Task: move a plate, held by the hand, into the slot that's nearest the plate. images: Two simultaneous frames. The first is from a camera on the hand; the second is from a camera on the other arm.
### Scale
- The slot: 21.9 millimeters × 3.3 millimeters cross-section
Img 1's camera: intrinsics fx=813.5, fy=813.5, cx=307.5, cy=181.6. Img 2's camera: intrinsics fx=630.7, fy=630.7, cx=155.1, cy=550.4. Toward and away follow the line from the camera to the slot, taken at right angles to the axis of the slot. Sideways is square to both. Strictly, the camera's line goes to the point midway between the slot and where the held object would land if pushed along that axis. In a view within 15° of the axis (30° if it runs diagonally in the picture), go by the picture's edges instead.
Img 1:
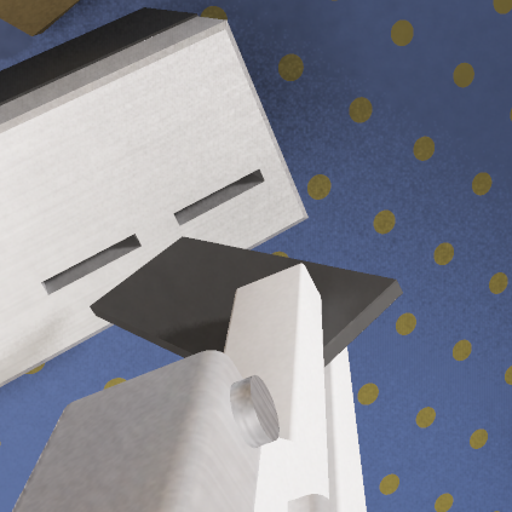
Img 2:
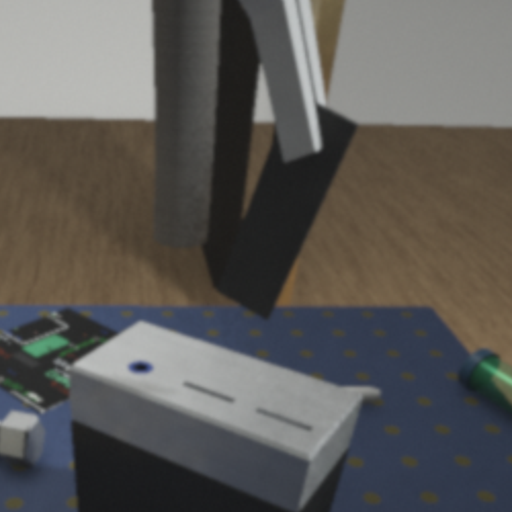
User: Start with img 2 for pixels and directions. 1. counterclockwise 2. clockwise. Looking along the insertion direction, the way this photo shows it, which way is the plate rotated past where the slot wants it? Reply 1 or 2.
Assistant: 1

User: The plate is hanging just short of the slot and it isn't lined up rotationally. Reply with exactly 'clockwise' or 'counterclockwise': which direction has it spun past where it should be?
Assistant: counterclockwise

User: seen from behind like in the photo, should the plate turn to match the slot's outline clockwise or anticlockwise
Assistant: clockwise

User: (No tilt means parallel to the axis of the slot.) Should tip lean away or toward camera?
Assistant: toward

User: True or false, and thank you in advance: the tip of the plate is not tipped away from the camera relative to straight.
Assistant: False

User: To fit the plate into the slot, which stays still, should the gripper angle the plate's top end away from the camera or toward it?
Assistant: Angle the top end 2.9 degrees away from the camera.

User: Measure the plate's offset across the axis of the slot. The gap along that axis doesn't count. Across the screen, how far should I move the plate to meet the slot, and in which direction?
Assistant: 8.6 mm to the left

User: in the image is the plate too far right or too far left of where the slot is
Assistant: too far right

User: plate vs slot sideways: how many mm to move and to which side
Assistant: 8.6 mm, left

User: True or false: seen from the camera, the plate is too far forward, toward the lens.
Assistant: False

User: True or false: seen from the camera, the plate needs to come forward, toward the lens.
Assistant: True

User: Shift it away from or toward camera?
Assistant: Toward

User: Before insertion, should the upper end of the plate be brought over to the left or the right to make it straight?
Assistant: left

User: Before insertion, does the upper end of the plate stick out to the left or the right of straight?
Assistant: right

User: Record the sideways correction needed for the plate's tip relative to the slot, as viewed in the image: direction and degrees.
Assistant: Right, 15.0°
